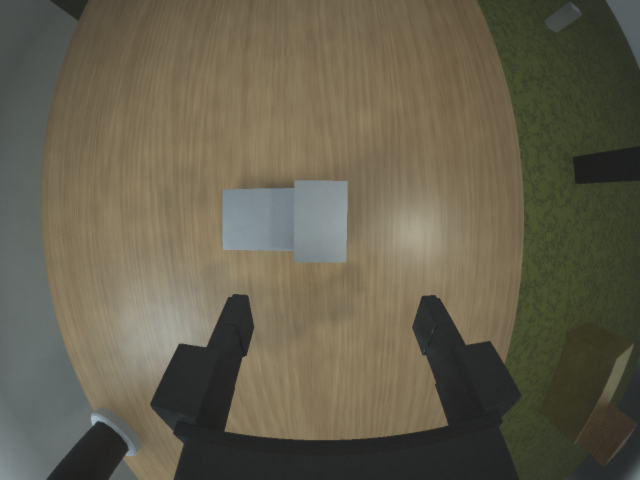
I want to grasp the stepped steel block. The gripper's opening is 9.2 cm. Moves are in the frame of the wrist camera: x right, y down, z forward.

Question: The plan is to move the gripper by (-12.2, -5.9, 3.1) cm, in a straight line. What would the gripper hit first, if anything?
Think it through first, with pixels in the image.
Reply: Path of the gripper's tip: (335, 314) to (166, 214)
Height above the table: 7.0 cm to 3.2 cm
After 5.1 cm, a finger hits the stepped steel block at (339, 262).
Answer: The stepped steel block
